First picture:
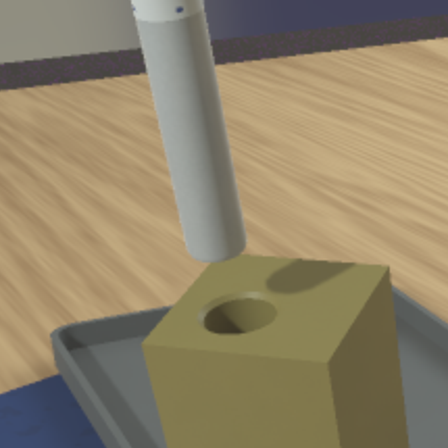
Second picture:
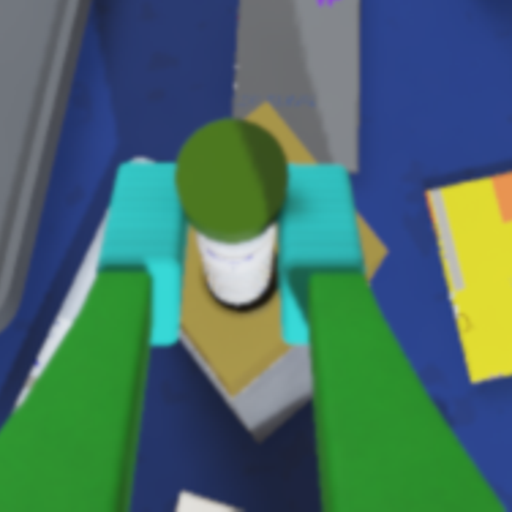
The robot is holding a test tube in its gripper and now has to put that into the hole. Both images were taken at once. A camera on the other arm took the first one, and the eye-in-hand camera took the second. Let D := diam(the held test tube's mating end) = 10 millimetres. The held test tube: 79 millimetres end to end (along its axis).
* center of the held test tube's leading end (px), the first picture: [218, 249]
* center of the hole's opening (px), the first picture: [239, 312]
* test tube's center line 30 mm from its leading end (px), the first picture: [181, 70]
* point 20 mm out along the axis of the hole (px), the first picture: [218, 204]
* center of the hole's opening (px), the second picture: [243, 272]
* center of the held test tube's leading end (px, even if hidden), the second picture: [238, 270]
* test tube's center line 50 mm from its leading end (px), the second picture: [234, 219]
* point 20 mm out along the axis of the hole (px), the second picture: [242, 254]
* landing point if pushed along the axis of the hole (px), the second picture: [238, 279]
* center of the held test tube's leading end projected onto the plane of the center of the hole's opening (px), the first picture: [231, 313]
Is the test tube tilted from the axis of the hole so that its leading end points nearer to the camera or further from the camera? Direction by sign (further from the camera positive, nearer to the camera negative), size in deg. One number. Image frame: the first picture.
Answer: 0
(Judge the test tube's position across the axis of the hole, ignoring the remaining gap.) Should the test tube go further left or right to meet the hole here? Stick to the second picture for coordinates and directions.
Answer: right
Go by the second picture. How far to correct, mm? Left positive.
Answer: -0.7 mm
